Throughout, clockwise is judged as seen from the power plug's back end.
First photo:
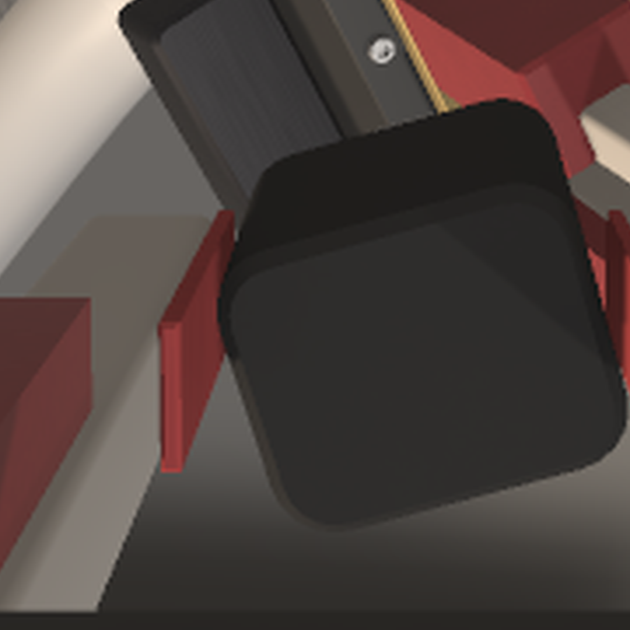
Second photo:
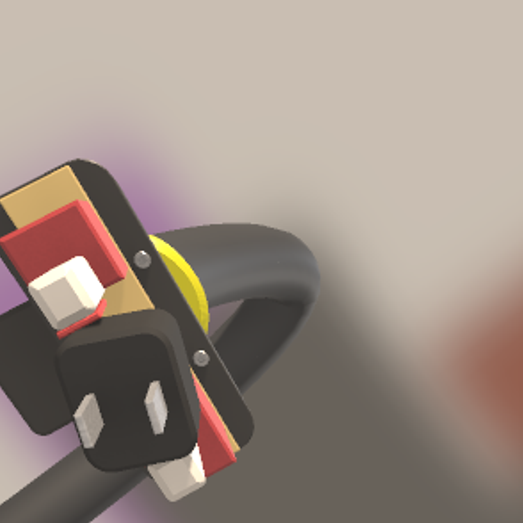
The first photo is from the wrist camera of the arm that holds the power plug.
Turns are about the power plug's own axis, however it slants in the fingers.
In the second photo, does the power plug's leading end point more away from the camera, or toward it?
Toward
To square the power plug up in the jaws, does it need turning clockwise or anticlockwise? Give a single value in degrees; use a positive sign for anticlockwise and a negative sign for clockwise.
-16.1
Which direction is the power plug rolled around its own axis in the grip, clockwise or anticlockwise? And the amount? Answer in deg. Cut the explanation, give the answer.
Anticlockwise, 16.1°
